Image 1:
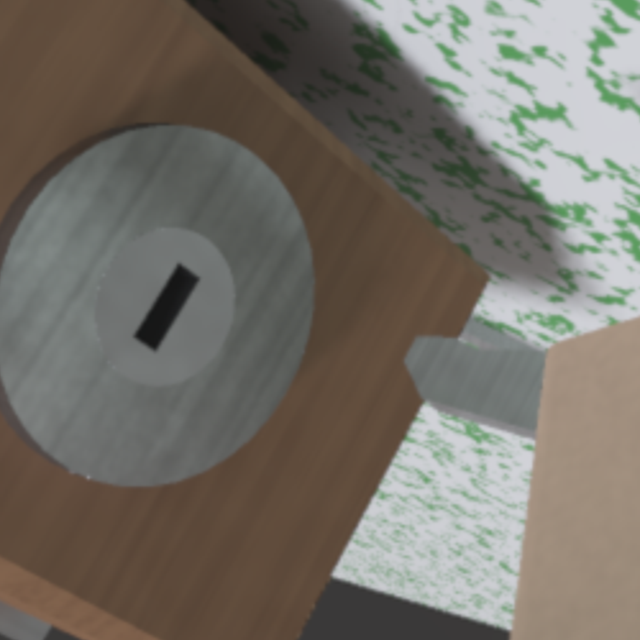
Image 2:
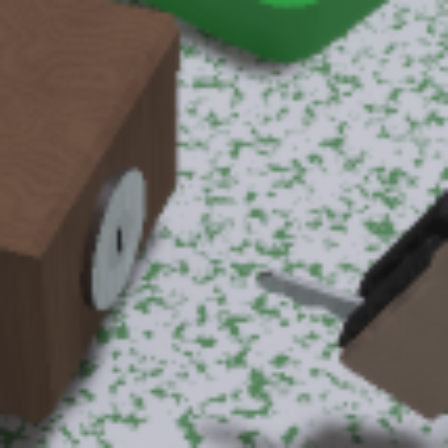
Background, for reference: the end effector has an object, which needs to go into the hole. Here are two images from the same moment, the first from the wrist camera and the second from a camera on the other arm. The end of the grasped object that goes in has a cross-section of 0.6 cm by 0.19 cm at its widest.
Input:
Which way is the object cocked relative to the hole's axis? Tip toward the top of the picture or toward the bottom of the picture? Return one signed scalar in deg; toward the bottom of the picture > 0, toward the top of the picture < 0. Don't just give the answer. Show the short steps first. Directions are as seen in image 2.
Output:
Tip at (258, 278)
10 mm back along its center line: (309, 295)
If it were straight, that would be at (311, 292)
The difference has a component of 3.8 px toward the bottom of the picture
At about 5.51 px/mm, that's 3.8 / 5.51 = 0.7 mm
Its rear end leans asin(0.7 / 10) = 4° that way, so its tip points toward the top of the picture
Answer: -4

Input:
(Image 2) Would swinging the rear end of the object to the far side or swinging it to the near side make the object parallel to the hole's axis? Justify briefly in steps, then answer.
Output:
If it were straight, the object would be seen about 79° from end-on
It's seen about 75° from end-on
Its rear end leans 79 - 75 = 4° to the near side, so its tip points to the far side
Answer: far side

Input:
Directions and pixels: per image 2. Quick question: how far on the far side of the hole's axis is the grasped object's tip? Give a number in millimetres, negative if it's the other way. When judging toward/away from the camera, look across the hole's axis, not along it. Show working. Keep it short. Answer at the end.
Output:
Image 2: tip at (258, 278), hole at (119, 240)
Image 1: tip at (417, 355), hole at (167, 307)
Let g be the gap along the axis, d the offset away from image 2's camera, and s the offset downward in image 2
s ≈ 0.7 mm
In image 2 it looks 26.5 mm out along the axis: 0.96 g + 0.28 d = 26.5
In image 1 it looks -0.7 mm across the axis (down is positive): -0.91 d - 0.42 s = -0.7
Solving: g = 27.5 mm, d = 0.4 mm
Answer: 0.4

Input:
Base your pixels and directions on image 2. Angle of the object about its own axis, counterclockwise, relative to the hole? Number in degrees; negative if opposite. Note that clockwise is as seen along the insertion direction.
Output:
0

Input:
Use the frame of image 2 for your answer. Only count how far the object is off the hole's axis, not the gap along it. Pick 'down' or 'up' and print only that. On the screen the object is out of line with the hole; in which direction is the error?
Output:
down

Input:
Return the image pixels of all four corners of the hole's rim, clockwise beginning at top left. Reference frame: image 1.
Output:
(178, 261), (200, 278), (155, 352), (132, 336)

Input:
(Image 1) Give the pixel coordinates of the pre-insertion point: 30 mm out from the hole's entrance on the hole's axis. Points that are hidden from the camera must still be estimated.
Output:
(436, 370)

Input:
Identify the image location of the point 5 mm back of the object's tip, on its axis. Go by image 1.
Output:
(474, 370)

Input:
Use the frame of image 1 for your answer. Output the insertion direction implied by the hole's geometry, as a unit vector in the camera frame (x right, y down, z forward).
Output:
[-0.78, -0.11, 0.62]

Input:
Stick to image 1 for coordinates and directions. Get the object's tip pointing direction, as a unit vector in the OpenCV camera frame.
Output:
[-0.82, -0.16, 0.55]

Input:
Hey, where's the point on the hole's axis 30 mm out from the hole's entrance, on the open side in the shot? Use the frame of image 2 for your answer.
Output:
(272, 278)

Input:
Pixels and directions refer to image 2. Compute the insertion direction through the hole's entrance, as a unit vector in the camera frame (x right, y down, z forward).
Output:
[-0.91, -0.23, 0.33]

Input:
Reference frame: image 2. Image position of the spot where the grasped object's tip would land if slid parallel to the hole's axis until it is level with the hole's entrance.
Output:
(119, 243)

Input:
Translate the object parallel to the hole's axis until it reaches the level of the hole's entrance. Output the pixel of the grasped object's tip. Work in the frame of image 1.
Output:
(174, 299)
